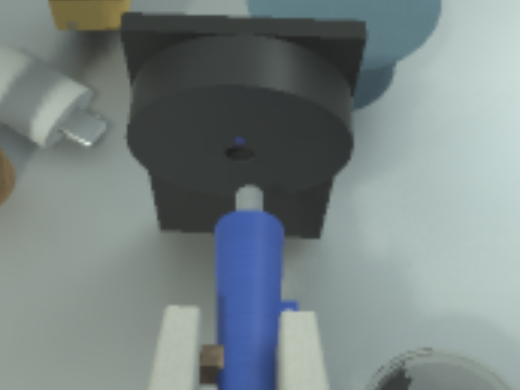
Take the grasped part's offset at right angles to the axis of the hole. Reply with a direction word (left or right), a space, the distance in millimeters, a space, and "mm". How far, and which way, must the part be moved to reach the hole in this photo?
left 2.3 mm
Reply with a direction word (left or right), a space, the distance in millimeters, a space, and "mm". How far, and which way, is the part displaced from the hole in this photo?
right 2.3 mm
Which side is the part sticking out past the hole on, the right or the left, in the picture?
right
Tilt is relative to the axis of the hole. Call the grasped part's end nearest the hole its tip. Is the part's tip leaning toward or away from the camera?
It's leaning away from the camera.
